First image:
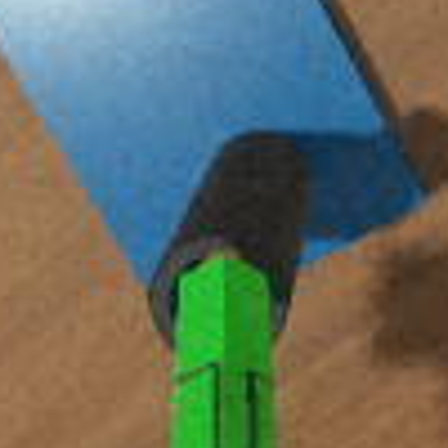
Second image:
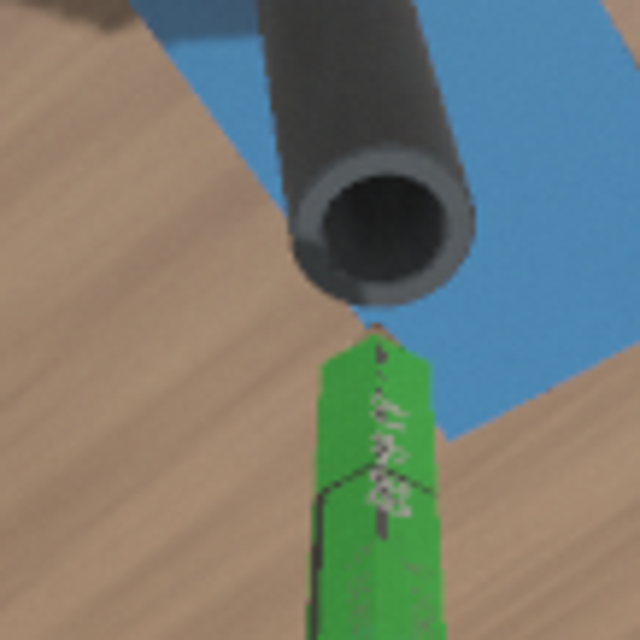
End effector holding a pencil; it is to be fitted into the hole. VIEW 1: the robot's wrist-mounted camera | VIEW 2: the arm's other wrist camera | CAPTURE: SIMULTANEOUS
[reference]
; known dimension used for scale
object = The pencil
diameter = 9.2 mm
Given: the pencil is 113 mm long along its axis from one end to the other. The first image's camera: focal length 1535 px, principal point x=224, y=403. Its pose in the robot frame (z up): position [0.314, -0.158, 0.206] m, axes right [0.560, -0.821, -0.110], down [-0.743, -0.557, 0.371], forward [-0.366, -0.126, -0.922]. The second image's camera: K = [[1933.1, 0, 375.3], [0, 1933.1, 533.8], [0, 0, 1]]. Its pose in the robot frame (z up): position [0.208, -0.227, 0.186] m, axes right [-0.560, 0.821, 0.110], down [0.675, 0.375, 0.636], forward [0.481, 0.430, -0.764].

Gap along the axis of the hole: 3 mm
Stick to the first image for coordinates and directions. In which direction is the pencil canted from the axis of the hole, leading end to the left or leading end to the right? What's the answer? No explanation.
Left
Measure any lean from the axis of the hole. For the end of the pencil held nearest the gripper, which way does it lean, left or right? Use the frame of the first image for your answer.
right
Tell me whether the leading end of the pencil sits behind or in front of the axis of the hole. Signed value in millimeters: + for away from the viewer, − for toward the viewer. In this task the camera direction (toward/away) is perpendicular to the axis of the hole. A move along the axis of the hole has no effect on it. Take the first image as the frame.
-7
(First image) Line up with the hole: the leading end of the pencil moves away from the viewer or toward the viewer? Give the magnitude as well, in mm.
Away, 7 mm
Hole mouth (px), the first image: x=218, y=303
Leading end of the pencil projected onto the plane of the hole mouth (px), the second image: x=371, y=306
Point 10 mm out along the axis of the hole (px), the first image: x=206, y=335
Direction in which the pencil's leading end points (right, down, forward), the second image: [0.00, -0.51, 0.86]
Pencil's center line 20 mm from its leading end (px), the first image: x=224, y=345
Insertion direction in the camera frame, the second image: [-0.11, -0.64, 0.76]
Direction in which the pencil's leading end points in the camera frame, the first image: [0.00, -0.51, 0.86]
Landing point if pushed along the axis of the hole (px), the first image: x=227, y=239
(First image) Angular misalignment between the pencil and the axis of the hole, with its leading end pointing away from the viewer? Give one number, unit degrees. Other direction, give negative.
-6.3
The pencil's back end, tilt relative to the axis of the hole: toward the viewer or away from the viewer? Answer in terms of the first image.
Away
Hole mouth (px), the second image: x=383, y=231
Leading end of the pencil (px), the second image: x=375, y=327
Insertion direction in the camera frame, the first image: [0.11, -0.37, 0.92]
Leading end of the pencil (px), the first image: x=224, y=247
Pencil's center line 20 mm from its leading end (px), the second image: x=375, y=448
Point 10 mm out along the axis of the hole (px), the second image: x=399, y=302
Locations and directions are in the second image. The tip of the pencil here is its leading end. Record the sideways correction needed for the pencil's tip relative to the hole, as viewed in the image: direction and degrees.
Left, 4.6°
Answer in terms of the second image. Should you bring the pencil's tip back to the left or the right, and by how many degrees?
The left, 4.6°
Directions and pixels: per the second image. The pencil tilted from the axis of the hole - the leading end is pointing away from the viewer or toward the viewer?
Away
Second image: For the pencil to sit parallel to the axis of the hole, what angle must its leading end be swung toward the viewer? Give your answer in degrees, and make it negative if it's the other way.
+9.9
